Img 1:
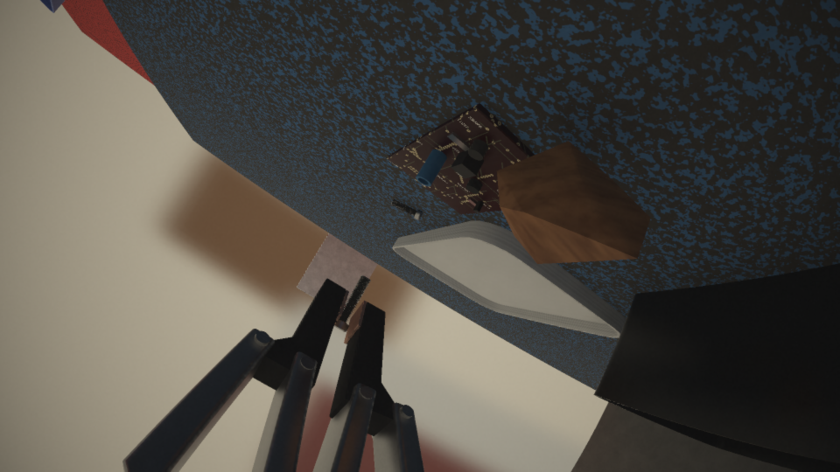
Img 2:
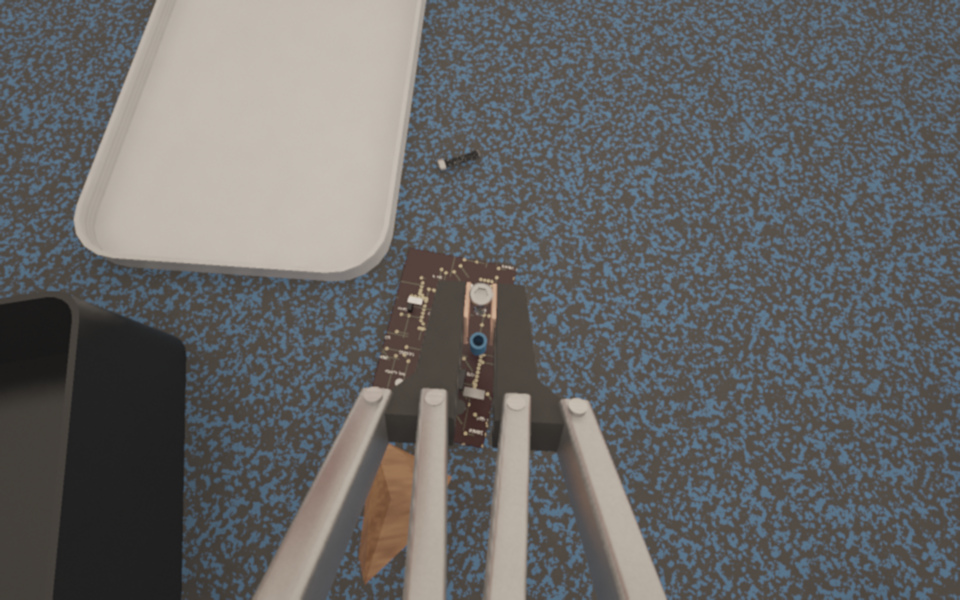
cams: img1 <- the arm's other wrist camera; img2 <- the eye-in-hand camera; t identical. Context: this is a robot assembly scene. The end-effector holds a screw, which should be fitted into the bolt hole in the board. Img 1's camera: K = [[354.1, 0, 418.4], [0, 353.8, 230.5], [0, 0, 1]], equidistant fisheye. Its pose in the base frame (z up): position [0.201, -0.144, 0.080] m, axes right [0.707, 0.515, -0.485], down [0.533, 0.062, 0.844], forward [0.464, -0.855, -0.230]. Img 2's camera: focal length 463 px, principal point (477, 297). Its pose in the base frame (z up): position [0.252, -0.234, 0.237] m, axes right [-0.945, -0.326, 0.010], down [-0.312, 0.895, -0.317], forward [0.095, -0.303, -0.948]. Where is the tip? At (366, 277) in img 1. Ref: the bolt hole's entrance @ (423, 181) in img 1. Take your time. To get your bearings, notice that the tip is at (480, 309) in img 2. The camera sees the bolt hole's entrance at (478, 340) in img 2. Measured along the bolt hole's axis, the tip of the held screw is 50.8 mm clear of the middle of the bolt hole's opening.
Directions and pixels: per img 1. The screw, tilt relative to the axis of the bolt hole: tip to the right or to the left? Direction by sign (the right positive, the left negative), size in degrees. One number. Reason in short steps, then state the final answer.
Tip at (366, 277)
20 mm back along its center line: (343, 318)
If it were straight, that would be at (342, 317)
The difference has a component of 0.6 px to the right
At about 2.37 px/mm, that's 0.6 / 2.37 = 0.3 mm
Its tail end leans asin(0.3 / 20) = 1° that way, so its tip points to the left
Answer: -1
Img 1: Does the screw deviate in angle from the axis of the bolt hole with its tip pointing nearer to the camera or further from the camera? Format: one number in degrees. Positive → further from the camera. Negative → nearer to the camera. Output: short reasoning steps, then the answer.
If it were straight, the screw would be seen about 88° from end-on
It's seen about 82° from end-on
Its tail end leans 88 - 82 = 6° nearer to the camera, so its tip points further from the camera
Answer: 6
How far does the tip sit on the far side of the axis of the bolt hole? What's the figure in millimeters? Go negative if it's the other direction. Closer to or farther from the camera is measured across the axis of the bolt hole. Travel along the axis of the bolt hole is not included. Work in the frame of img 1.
0.0
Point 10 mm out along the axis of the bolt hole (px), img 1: (412, 199)
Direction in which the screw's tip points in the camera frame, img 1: [0.45, -0.83, 0.33]
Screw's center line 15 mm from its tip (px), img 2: (480, 300)
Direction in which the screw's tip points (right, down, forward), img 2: [-0.01, 0.22, 0.98]
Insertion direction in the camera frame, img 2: [-0.01, 0.32, 0.95]
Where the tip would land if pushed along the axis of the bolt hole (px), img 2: (478, 340)
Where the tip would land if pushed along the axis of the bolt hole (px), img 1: (423, 181)
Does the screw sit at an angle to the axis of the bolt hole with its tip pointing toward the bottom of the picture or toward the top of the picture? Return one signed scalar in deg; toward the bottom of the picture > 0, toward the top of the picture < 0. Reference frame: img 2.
-6
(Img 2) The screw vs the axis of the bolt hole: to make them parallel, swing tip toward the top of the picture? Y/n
No
